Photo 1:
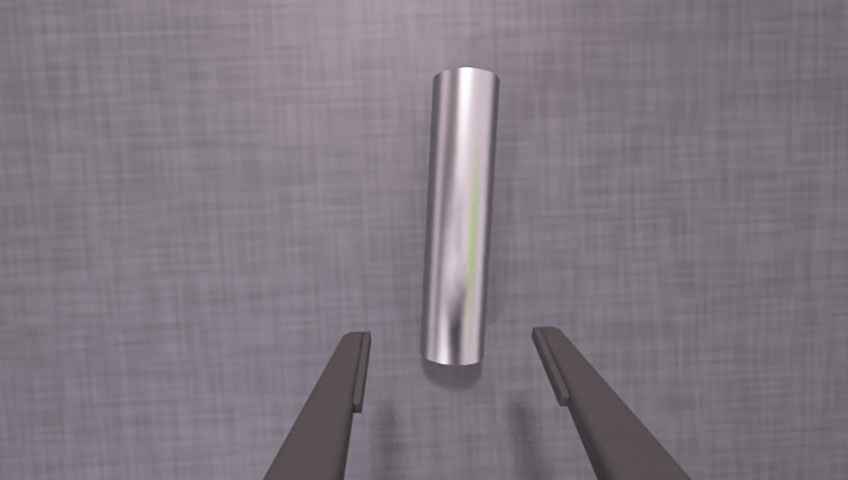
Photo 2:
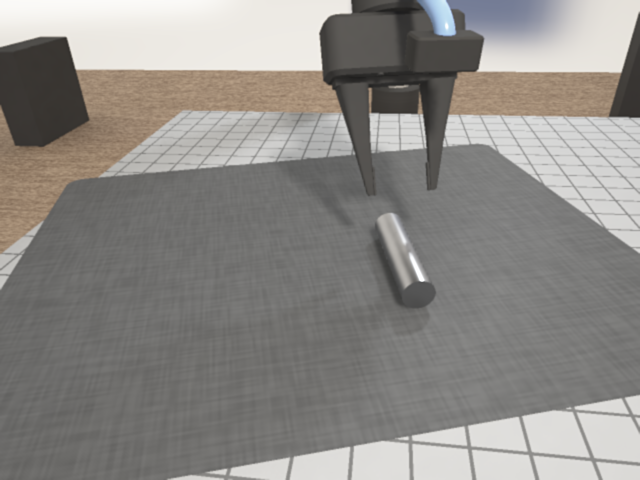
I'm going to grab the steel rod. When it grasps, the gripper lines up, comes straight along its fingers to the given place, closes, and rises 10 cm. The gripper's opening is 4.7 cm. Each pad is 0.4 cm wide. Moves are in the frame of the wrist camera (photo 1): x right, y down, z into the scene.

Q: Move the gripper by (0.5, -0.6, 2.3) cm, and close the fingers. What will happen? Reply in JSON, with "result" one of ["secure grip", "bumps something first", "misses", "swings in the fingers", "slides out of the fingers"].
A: {"result": "misses"}

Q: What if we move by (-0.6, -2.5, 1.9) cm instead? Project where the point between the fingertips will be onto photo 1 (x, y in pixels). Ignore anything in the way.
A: (431, 247)

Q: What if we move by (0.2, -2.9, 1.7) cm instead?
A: (453, 233)

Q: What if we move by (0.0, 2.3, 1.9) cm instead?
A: (447, 386)

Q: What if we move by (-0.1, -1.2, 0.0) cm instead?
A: (446, 293)
